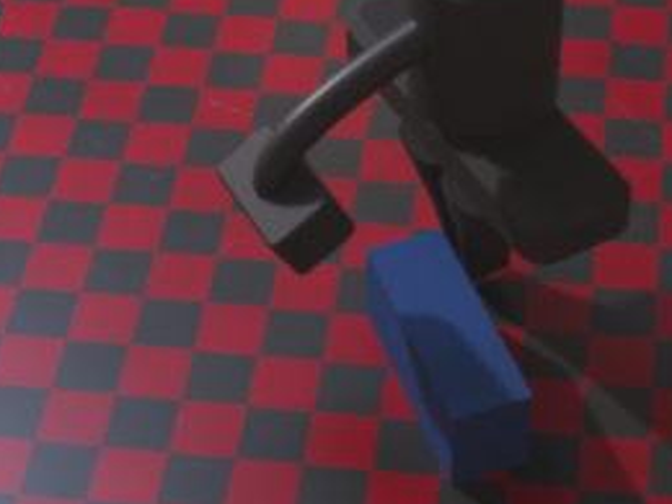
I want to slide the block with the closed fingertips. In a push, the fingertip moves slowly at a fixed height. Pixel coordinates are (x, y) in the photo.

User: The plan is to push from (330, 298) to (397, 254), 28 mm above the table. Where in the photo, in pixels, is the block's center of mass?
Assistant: (445, 353)

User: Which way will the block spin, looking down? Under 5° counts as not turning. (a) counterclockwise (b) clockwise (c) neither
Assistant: b
